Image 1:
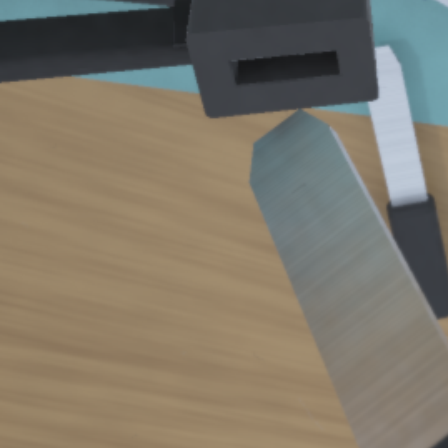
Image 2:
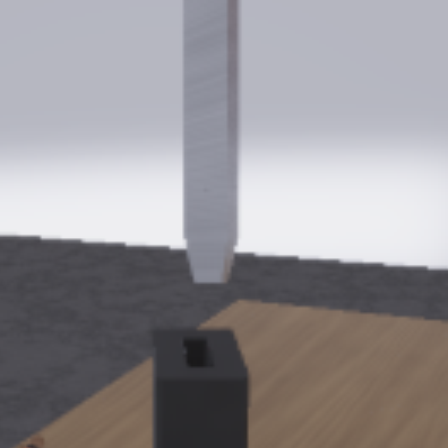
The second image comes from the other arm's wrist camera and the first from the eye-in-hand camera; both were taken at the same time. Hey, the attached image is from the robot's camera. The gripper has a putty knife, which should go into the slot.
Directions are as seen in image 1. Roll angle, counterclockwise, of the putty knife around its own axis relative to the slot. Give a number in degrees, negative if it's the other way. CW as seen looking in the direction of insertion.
+28
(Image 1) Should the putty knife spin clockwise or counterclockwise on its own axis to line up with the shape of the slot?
clockwise
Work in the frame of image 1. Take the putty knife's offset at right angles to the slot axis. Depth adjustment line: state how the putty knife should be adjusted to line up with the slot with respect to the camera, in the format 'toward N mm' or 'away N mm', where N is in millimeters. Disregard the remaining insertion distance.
toward 2 mm
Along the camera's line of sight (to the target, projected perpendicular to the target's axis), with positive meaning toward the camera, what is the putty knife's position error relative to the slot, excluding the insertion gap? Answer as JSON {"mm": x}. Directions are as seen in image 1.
{"mm": -2}
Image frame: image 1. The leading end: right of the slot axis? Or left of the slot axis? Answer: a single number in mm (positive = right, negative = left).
-1
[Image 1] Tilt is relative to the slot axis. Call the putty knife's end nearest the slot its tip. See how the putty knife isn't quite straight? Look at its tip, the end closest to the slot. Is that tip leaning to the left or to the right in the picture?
Left
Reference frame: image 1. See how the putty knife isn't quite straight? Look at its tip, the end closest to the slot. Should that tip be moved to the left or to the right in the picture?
Right
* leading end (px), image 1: (279, 128)
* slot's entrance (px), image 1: (286, 68)
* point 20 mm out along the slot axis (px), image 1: (284, 144)
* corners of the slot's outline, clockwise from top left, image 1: (230, 62), (336, 51), (340, 75), (236, 86)
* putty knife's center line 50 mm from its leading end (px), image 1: (386, 354)
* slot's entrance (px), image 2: (197, 351)
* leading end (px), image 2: (210, 283)
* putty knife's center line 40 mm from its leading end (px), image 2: (210, 47)
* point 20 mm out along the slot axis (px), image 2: (199, 242)
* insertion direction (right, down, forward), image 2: [0.00, 0.94, 0.35]
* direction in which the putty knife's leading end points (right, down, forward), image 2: [0.01, 1.00, 0.09]
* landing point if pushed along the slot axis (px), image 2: (209, 353)
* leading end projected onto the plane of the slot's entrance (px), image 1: (280, 80)
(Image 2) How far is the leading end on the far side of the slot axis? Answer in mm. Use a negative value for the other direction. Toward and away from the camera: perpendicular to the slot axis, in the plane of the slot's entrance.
-1
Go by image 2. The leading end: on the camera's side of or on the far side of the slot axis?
camera's side
